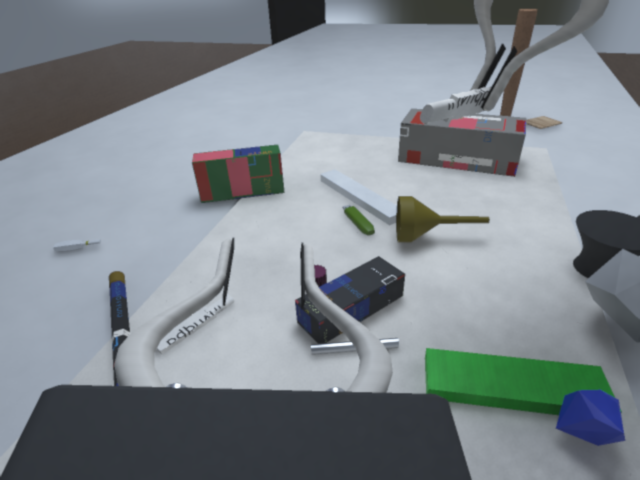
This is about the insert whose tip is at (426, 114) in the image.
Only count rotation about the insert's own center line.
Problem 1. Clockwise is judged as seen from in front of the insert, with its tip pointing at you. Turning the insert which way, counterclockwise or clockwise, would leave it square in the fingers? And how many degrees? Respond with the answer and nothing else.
counterclockwise, 10°
